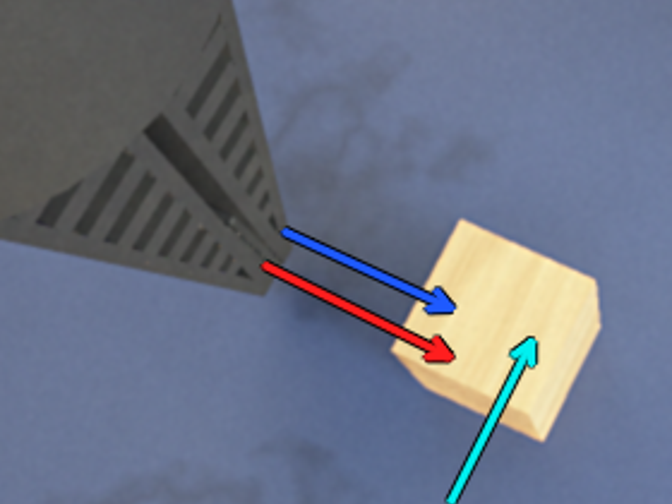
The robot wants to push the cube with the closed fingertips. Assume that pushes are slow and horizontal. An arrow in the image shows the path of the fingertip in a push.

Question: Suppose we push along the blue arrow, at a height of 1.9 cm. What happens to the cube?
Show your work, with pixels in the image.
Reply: The push goes from (285, 232) to (450, 308).
In the image, it goes mostly right.
The center of mass is at (504, 337). Projected to the push's height, it's at (501, 330).
The push's line passes through the center of mass.
Pushing right, through the center of mass, slides it with almost no turn.
Answer: It slides along with almost no turn.
